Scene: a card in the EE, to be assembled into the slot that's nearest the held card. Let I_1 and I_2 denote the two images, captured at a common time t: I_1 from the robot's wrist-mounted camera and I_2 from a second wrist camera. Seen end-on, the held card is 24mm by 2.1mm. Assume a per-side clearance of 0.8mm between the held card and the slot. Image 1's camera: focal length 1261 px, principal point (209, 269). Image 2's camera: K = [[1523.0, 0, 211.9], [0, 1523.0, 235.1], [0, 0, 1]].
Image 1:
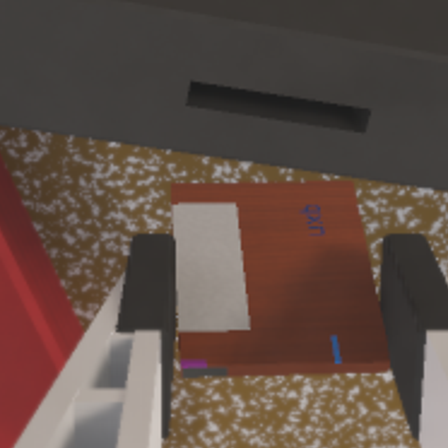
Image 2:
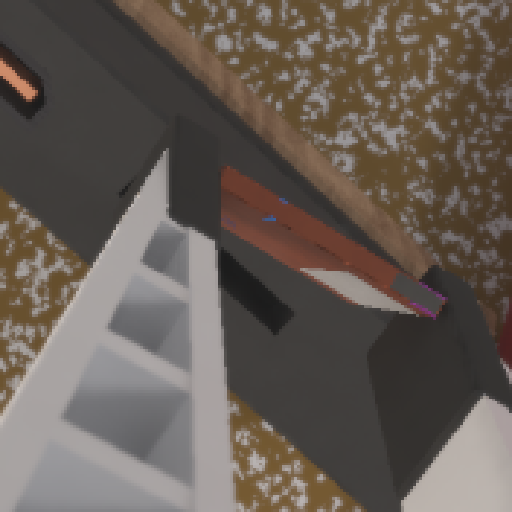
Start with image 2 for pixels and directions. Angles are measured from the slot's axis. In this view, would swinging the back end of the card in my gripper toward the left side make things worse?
No
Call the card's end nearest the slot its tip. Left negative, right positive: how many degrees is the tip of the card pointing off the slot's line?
-9°
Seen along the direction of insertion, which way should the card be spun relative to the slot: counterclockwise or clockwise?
It should be spun clockwise.
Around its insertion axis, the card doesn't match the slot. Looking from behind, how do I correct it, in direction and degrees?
Clockwise by 11°
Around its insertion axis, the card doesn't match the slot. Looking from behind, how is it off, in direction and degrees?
Counter-clockwise by 11°
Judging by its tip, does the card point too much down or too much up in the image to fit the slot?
down
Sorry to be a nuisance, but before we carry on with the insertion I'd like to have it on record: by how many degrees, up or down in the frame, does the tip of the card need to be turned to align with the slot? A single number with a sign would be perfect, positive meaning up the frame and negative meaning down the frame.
+12°
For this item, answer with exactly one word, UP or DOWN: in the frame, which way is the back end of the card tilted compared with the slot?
UP
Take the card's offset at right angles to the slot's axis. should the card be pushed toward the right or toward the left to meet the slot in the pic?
toward the left
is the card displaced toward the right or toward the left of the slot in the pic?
toward the right
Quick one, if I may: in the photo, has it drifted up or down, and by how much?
Up, 3.9 mm
